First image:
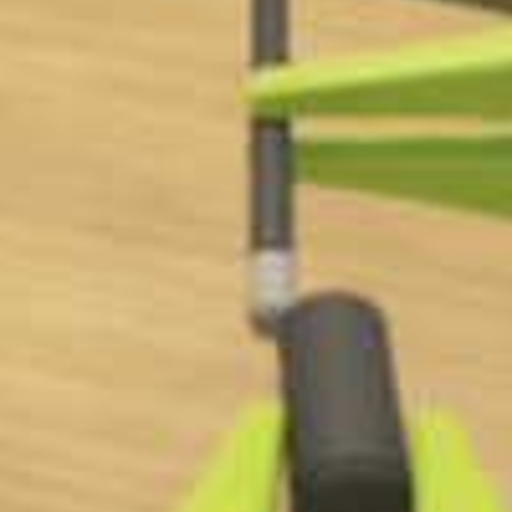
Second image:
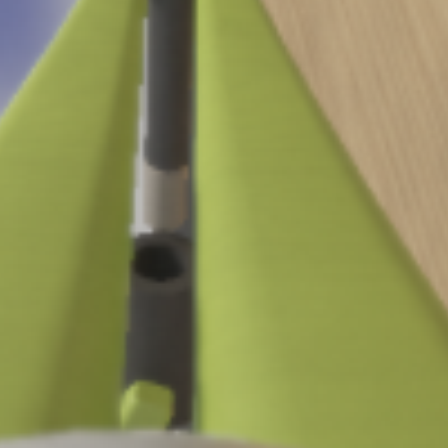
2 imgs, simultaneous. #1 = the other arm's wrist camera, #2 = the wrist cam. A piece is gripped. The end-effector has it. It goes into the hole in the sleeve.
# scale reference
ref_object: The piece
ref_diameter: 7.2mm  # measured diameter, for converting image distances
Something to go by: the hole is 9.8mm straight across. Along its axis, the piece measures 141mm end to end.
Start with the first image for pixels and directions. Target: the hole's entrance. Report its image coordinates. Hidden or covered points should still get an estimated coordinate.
(332, 333)
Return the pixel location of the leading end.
(272, 326)
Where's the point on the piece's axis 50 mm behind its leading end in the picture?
(270, 130)
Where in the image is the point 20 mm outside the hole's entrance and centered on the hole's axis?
(321, 245)
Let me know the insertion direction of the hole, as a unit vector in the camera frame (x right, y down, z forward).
[0.09, 0.65, -0.76]
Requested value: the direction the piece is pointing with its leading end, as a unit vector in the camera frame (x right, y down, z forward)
[0.05, 0.65, -0.76]
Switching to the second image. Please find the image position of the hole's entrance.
(159, 262)
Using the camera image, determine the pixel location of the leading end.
(163, 221)
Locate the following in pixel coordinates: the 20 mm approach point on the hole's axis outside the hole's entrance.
(162, 166)
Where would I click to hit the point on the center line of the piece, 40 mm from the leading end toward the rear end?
(170, 25)
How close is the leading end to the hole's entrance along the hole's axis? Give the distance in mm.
1.9 mm
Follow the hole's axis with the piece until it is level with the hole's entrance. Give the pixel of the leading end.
(163, 230)
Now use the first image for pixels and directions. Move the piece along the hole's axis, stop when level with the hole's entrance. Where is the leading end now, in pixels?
(272, 335)
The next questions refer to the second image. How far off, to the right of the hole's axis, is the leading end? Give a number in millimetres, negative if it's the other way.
+0.5
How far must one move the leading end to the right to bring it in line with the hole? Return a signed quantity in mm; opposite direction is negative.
-0.5
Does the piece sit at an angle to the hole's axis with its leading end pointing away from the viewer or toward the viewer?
away
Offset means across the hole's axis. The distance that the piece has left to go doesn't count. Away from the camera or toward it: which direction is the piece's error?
Away from the camera.
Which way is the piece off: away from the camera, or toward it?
away
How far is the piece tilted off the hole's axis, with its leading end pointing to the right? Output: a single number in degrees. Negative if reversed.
0
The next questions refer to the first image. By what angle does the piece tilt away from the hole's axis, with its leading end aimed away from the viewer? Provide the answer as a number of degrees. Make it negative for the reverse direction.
0
